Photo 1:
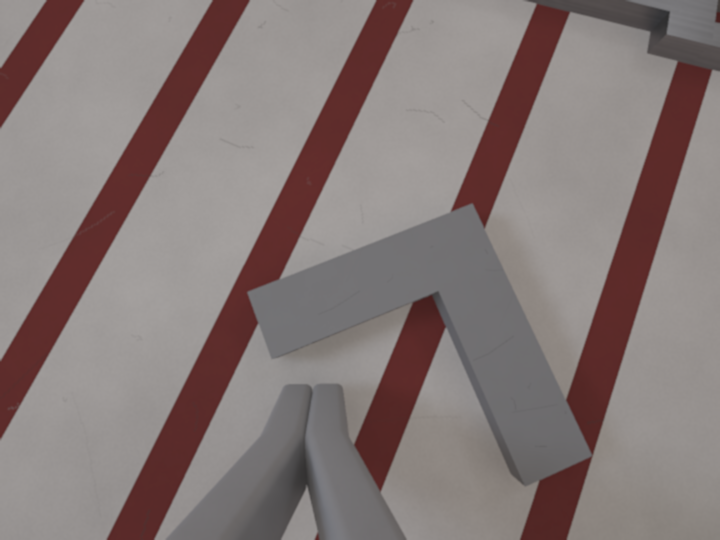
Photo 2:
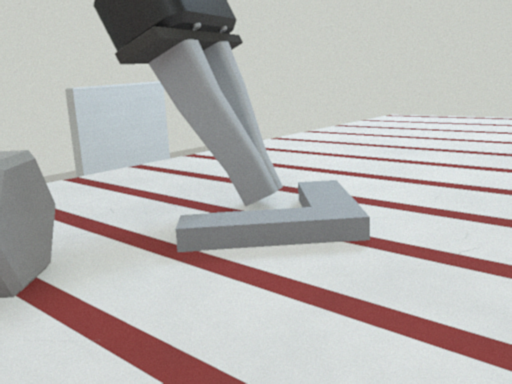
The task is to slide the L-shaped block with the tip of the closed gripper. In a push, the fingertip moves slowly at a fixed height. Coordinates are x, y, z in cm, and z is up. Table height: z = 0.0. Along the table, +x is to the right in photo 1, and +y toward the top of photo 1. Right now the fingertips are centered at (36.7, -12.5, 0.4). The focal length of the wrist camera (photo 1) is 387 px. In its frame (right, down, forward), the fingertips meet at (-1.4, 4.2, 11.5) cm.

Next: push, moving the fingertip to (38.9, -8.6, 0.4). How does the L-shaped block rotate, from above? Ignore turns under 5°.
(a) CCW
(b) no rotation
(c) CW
c

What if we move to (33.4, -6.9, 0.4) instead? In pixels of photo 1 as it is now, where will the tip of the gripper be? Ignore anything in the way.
(215, 230)

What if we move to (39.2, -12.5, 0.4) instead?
(399, 411)
